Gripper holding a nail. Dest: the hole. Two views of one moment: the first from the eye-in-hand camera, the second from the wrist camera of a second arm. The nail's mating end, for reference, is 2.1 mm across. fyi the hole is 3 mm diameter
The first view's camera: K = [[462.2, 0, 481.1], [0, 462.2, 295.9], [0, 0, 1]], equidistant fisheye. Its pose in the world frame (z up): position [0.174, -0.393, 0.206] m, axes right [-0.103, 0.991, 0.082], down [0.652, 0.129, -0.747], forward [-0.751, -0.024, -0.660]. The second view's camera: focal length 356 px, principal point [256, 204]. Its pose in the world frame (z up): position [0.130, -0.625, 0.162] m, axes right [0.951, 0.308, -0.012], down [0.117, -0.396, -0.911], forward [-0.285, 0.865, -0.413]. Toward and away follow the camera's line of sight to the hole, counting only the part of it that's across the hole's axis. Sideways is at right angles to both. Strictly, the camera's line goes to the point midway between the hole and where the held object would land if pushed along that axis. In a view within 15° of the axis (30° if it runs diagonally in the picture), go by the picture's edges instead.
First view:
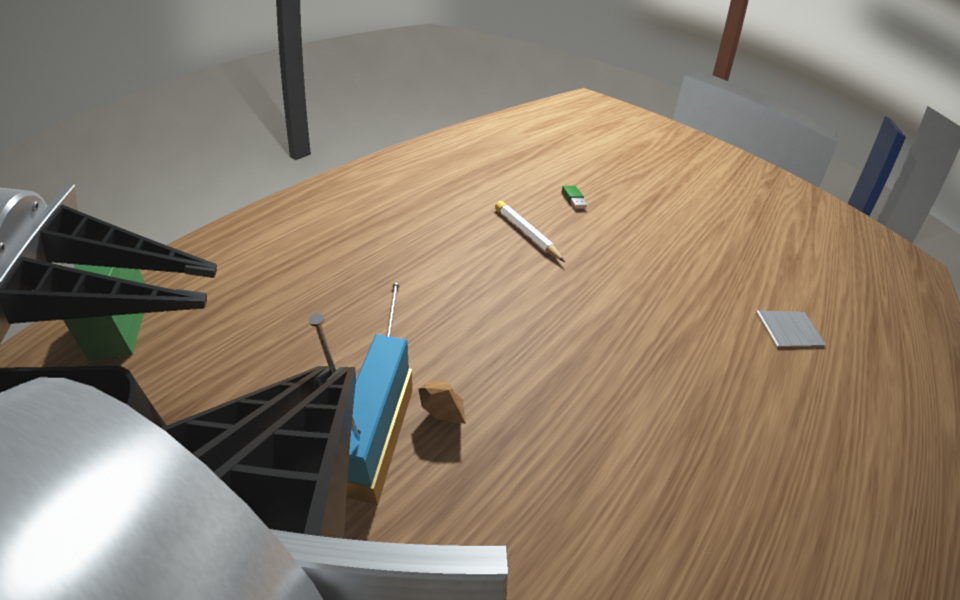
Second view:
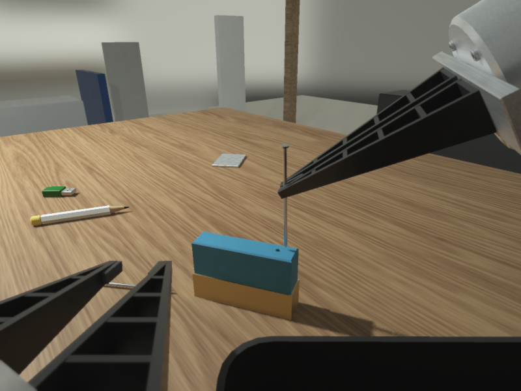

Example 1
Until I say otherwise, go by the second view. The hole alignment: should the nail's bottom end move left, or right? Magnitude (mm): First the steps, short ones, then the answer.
Bottom at [285, 247], hole at [278, 250]
Gap along the axis ≈ 1.1 mm
Pushed straight in, it lands at [285, 249]
Its miss has a component of 7.5 px right
Scale that way ≈ 1.6 px/mm
Offset = 7.5 / 1.6 = 4.7 mm
Answer: left, 4.7 mm

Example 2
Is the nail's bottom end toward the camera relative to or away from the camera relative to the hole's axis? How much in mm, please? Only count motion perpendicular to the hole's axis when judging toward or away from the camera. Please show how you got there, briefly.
The second view: bottom at [285, 247], hole at [278, 250]
The first view: bottom at [359, 441], hole at [356, 432]
Let g be the gap along the axis, d the offset away from the second view's camera, and s the offset to the right in the second view
s ≈ 4.7 mm
In the second view it looks 1.5 mm out along the axis: 0.85 g + 0.53 d - 0.01 s = 1.5
In the first view it looks 0.1 mm across the axis (right is positive): 0.97 d - 0.23 s = 0.1
Solving: g = 1.1 mm, d = 1.2 mm
Answer: away, 1.2 mm

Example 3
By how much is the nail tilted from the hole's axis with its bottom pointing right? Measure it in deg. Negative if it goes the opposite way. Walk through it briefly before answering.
Bottom at [285, 247]
50 mm back along its center line: [285, 174]
If it were straight, that would be at [287, 172]
The difference has a component of 2.7 px left
At about 1.78 px/mm, that's 2.7 / 1.78 = 1.5 mm
Its rear end leans asin(1.5 / 50) = 2° that way, so its bottom points right
Answer: +2

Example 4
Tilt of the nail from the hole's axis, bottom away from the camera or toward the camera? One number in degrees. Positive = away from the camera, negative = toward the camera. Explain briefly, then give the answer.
If it were straight, the nail would be seen about 59° from end-on
It's seen about 54° from end-on
Its rear end leans 59 - 54 = 5° toward the camera, so its bottom points away from the camera
Answer: +5
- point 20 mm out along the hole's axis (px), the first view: [350, 404]
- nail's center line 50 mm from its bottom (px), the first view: [328, 357]
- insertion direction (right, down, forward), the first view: [-0.08, 0.75, 0.66]
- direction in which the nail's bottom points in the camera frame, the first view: [0.00, 0.76, 0.65]
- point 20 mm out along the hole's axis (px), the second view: [278, 221]
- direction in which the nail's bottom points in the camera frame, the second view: [0.05, 0.88, 0.48]
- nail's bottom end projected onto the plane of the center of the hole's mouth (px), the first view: [359, 442]

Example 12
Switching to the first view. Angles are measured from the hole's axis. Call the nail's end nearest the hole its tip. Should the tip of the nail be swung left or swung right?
It should be swung left.

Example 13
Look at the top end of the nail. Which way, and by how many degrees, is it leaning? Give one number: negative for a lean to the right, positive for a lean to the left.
+4°

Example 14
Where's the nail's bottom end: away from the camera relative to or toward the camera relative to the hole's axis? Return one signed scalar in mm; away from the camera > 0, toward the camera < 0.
-4.8

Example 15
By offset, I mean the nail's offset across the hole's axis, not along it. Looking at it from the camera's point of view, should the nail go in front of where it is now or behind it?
behind
